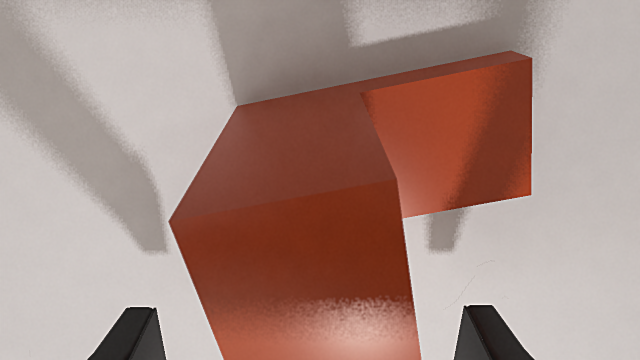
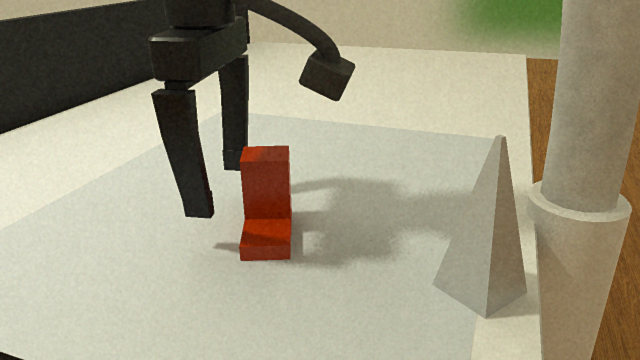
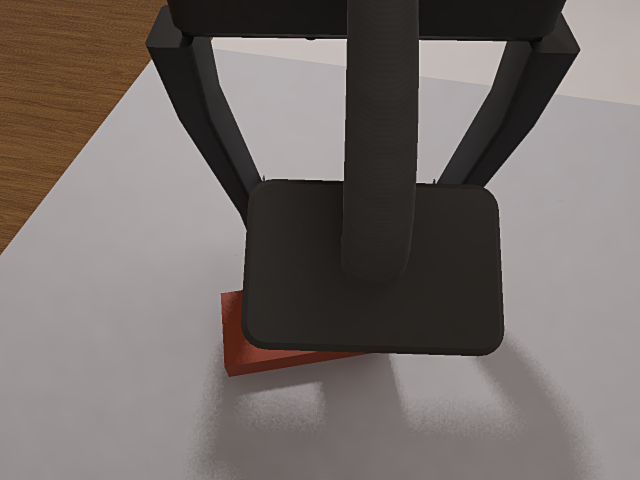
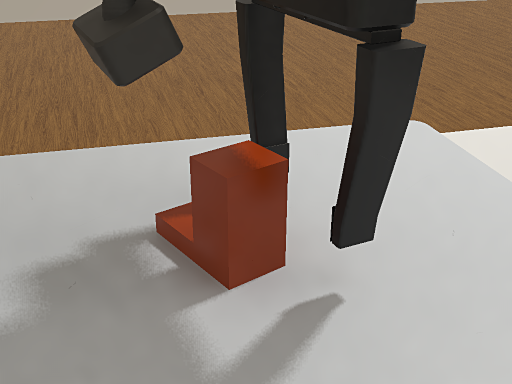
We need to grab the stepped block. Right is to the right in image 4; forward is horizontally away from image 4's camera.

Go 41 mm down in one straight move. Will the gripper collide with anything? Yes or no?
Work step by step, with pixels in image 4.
Path of the gripper's tip: (307, 203) to (304, 258)
Height above the table: 31 mm to -9 mm
After 32 mm, a finger hits the table at (286, 212).
Answer: Yes
